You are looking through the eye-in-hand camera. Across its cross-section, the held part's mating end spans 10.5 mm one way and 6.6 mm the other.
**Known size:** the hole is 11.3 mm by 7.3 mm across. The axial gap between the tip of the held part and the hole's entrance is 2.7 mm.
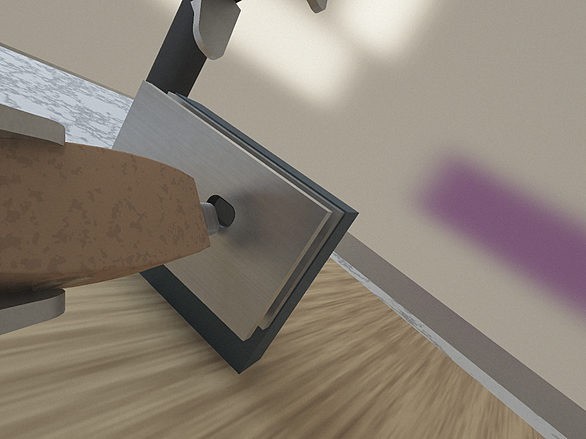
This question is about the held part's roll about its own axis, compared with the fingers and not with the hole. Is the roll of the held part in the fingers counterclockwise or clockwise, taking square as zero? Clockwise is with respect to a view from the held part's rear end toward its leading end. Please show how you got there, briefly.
Across its leading end, its midline runs from (205, 204) to (213, 234)
Square in the fingers, that would run from (209, 203) to (209, 234)
So it's rolled about 17° counterclockwise
Final answer: Counterclockwise
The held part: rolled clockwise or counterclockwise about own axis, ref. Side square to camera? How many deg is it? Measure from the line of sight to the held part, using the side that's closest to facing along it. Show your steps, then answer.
Across its leading end, its midline runs from (205, 204) to (213, 234)
Square to the camera, that would run from (209, 203) to (209, 234)
So it's rolled about 17° counterclockwise
Final answer: Counterclockwise, 17°
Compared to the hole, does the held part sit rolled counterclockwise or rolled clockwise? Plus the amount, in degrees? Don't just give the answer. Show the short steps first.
Across its leading end, its midline runs from (205, 204) to (213, 234)
Matched to the hole, that would run from (199, 210) to (220, 228)
So it's rolled about 38° clockwise
Final answer: Clockwise, 38°
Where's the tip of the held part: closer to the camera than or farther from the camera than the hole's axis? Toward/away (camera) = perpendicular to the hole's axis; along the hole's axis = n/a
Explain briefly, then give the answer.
Leading end at (209, 219), hole at (219, 211)
Gap along the axis ≈ 2.7 mm
Pushed straight in, it lands at (214, 219)
Its miss has a component of 4.8 px farther from the camera
Scale that way ≈ 2.51 px/mm
Offset = 4.8 / 2.51 = 1.9 mm
Final answer: Farther
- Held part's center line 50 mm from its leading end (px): (50, 219)
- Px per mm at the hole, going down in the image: 3.1
